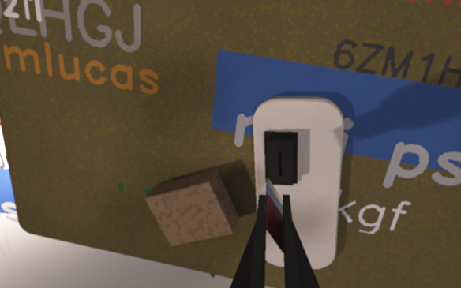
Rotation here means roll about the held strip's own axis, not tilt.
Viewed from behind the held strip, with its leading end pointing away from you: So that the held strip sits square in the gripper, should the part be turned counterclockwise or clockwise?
Clockwise
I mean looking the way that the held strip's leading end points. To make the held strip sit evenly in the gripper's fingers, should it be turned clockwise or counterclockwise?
Clockwise
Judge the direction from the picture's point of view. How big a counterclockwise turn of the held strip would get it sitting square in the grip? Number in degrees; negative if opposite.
-29
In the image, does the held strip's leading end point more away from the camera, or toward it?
Away
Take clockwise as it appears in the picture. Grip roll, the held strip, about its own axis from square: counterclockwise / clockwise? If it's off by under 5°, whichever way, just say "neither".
Counterclockwise
